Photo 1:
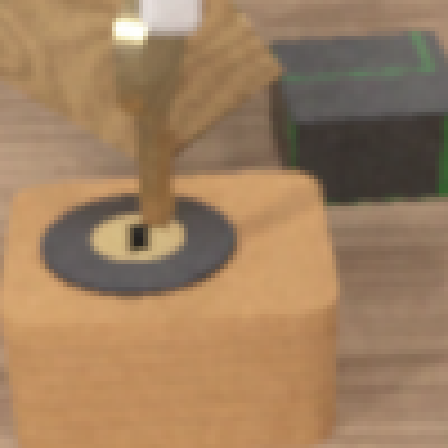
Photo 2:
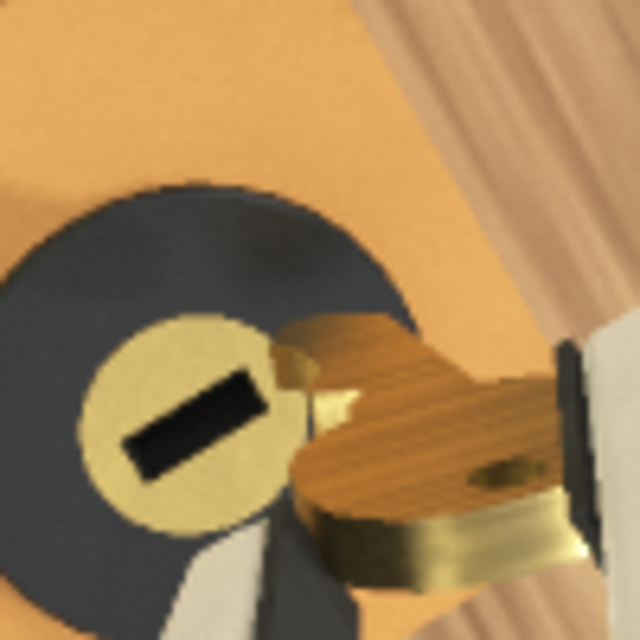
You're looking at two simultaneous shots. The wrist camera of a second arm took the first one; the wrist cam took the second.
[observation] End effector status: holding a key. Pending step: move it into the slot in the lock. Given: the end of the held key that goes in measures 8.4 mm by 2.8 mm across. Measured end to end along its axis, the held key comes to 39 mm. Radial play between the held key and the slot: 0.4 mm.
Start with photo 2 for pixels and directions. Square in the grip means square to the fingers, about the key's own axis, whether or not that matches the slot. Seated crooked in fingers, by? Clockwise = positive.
+23°

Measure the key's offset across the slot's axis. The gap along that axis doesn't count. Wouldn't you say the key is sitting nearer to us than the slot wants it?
Yes

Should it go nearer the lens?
No

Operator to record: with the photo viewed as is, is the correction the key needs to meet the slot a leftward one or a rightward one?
Leftward

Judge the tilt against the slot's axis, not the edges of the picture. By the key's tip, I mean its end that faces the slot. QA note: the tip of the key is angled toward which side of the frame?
Left

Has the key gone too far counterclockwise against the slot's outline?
No

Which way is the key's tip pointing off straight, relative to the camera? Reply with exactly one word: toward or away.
away
